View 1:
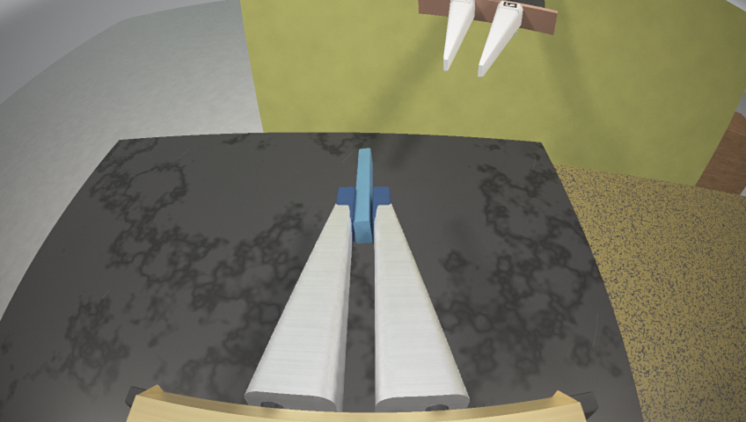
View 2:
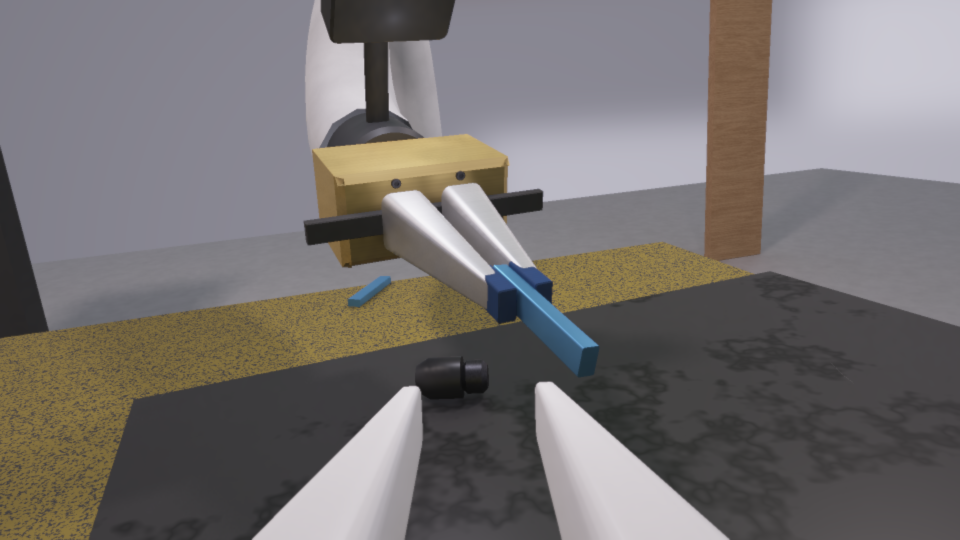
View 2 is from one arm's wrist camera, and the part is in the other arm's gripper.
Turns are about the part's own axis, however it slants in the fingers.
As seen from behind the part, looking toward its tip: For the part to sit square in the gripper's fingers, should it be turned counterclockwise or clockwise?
Clockwise

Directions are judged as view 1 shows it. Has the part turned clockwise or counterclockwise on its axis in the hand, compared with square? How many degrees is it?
Counterclockwise, 7 degrees

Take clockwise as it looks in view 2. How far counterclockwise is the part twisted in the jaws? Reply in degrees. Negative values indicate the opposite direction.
-7

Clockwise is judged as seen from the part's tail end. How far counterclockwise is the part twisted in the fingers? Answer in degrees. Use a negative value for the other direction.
7
